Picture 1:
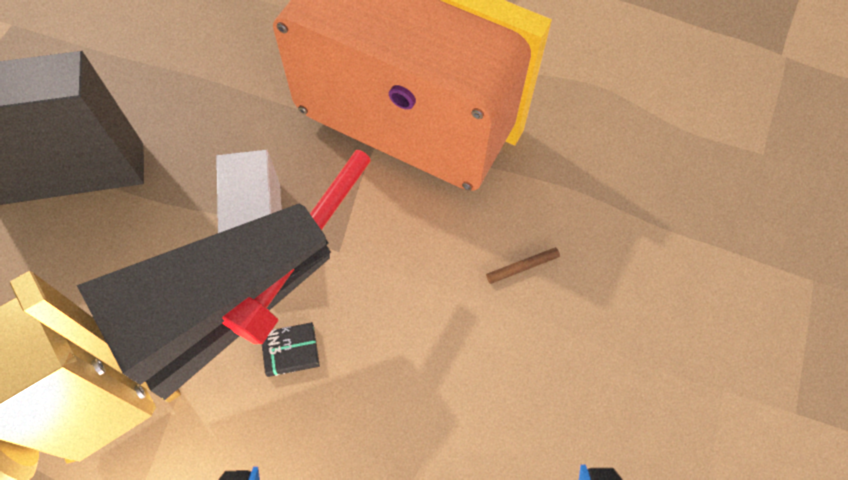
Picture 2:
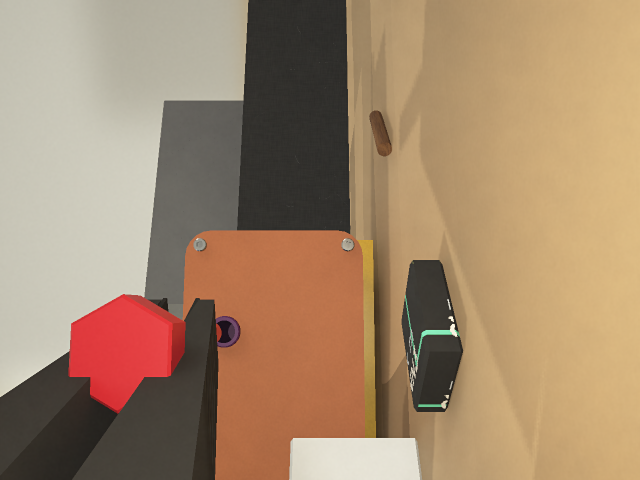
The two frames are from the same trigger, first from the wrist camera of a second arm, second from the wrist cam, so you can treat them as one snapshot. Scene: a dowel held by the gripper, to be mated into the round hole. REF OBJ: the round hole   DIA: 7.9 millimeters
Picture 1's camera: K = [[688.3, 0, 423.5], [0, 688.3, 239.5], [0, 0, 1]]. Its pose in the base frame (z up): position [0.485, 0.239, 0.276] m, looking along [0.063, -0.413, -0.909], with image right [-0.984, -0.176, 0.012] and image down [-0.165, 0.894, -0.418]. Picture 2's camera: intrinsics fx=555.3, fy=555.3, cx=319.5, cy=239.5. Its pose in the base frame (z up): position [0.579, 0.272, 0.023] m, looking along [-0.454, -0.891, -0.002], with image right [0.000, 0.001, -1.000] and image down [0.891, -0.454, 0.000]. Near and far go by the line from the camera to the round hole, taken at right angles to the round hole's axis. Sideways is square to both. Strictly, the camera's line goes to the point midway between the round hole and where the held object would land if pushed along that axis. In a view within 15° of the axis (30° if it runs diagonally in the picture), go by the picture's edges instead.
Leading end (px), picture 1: [362, 156]
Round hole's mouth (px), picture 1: [400, 100]
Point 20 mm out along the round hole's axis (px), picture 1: [374, 138]
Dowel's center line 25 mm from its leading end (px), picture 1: [325, 208]
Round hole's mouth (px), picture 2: [223, 331]
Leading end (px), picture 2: [210, 333]
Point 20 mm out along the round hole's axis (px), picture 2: [213, 331]
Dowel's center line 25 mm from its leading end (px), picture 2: [191, 337]
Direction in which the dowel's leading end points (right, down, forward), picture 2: [0.00, 0.12, 0.99]
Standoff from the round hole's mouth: 28 mm
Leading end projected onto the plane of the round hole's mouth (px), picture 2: [225, 332]
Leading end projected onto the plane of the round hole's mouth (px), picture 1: [399, 100]
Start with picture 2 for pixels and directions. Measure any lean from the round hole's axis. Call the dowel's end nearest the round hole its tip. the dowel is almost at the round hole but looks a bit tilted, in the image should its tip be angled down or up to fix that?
its tip should be angled down.
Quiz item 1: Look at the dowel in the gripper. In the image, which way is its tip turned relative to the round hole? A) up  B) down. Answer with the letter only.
A
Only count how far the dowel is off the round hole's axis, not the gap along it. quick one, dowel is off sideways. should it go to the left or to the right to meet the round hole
to the left
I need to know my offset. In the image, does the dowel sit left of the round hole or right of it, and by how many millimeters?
Right of it, 1 mm
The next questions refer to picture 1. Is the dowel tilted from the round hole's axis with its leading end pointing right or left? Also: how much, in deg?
2 deg right
